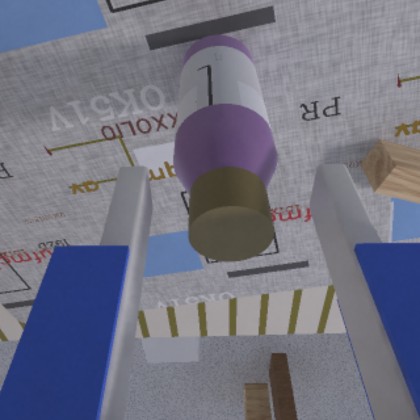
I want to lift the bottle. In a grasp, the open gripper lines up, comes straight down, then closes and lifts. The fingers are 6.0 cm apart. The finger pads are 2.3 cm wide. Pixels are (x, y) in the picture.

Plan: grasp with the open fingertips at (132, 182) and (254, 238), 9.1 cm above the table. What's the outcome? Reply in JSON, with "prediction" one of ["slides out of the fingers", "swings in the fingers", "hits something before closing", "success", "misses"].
{"prediction": "slides out of the fingers"}
